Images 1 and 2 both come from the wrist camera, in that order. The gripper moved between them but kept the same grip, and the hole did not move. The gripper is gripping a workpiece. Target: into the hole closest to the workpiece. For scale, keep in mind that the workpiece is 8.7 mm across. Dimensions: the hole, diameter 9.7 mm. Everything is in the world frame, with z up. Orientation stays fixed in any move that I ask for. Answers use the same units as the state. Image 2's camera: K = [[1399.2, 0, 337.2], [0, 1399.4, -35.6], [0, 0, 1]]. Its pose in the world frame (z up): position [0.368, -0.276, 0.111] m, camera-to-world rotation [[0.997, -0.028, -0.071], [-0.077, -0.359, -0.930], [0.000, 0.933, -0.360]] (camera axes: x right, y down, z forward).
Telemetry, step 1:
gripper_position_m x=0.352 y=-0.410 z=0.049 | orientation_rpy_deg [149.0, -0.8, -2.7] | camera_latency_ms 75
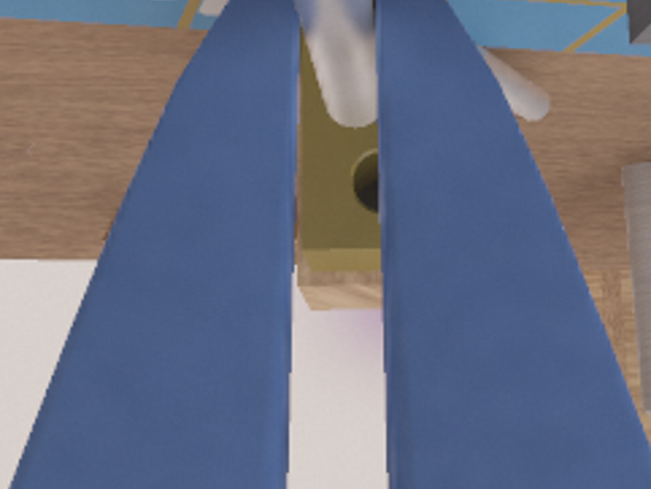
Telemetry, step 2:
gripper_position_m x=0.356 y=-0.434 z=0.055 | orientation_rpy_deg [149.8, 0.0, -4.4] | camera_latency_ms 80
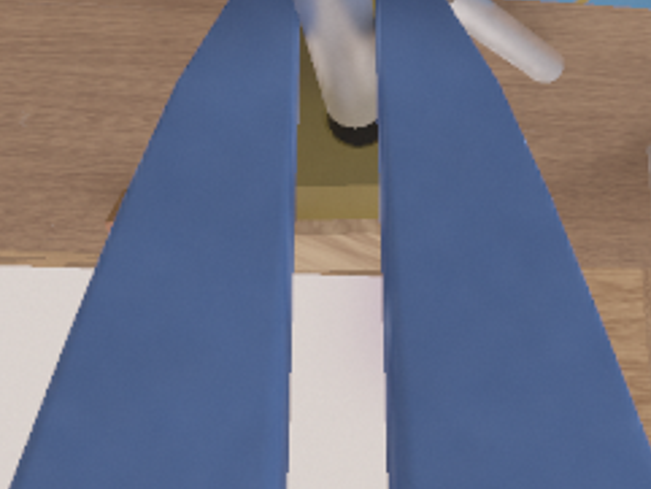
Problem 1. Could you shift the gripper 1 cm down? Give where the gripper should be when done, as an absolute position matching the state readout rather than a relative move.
x=0.356 y=-0.434 z=0.045
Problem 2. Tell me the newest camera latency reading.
80 ms
